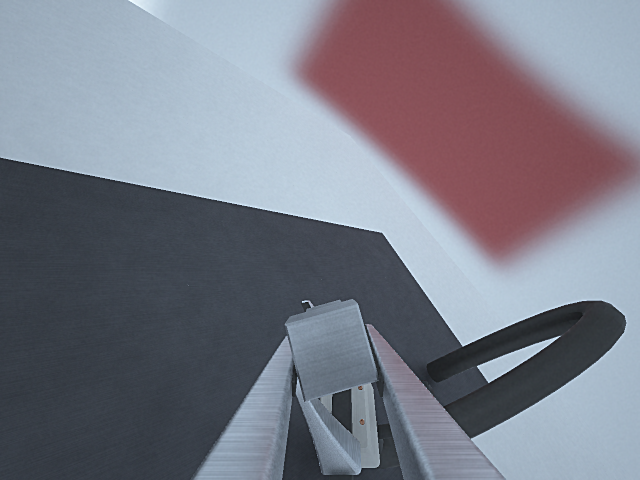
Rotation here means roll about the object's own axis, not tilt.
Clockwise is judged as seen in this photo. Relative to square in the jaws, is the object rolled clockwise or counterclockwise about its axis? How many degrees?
Counterclockwise, 15°
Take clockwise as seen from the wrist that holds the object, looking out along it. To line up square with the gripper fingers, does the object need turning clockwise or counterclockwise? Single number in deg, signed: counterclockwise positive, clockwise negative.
-15
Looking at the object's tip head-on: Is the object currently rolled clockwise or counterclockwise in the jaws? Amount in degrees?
Clockwise, 15°
